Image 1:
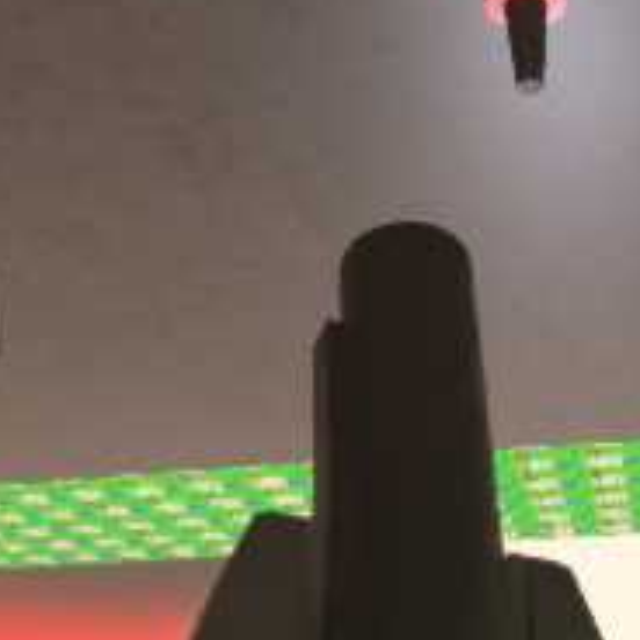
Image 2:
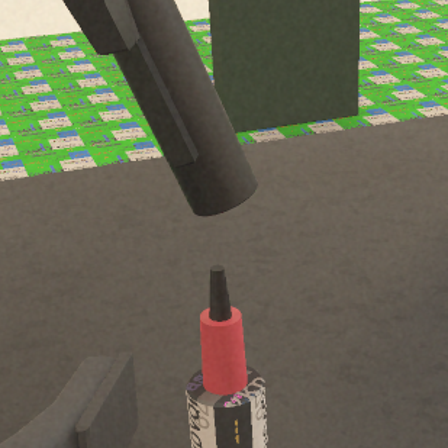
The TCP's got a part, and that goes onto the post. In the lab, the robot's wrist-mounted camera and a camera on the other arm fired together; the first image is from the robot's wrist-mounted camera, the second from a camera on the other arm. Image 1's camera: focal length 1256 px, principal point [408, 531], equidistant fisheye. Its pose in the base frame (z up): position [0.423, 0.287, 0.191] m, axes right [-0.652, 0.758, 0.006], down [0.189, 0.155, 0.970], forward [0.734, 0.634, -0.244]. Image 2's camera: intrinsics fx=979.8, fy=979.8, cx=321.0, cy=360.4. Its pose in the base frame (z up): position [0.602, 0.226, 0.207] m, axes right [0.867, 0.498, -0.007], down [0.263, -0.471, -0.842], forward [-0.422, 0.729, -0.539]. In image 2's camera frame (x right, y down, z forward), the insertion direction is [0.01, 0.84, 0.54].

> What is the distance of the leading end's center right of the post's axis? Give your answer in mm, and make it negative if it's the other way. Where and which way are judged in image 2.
2.5
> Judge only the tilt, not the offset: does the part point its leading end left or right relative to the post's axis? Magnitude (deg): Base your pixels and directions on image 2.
Right, 20.9°
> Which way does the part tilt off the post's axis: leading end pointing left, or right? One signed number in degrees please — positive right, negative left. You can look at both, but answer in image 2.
20.9
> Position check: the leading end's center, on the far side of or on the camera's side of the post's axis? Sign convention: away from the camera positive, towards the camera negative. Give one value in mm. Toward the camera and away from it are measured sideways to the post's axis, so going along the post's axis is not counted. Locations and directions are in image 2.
-12.7
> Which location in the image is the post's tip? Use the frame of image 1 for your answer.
[530, 87]
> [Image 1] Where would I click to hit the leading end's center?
[405, 268]
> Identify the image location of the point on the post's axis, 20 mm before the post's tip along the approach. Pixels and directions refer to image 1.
[540, 258]
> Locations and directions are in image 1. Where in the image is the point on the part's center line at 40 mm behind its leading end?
[428, 626]
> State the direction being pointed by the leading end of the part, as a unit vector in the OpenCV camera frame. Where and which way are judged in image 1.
[-0.05, -0.82, 0.57]
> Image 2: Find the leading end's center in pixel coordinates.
[225, 197]
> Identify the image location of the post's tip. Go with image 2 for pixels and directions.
[217, 268]
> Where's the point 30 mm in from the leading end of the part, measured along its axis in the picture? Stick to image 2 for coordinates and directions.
[149, 39]
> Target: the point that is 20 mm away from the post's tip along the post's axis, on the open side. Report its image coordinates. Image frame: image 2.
[210, 173]
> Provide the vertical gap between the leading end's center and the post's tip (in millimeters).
20.4 mm
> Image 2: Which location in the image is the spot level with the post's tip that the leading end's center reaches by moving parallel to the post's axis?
[232, 297]
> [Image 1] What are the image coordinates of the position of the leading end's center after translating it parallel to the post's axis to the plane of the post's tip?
[404, 95]
